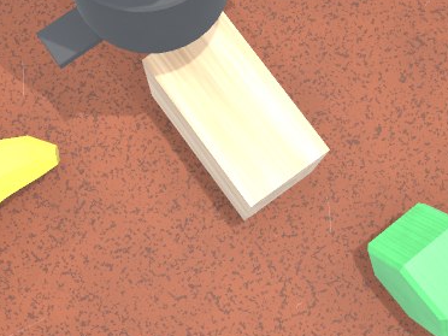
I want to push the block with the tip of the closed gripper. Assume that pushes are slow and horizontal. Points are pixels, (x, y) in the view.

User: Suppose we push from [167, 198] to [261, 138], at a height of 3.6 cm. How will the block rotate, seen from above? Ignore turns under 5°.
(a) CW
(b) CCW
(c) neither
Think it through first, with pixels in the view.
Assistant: In the view, it goes mostly right.
The center of mass is at [232, 120].
The push's line passes below the center of mass.
Pushing right, below the center of mass, turns it counterclockwise.
Answer: b
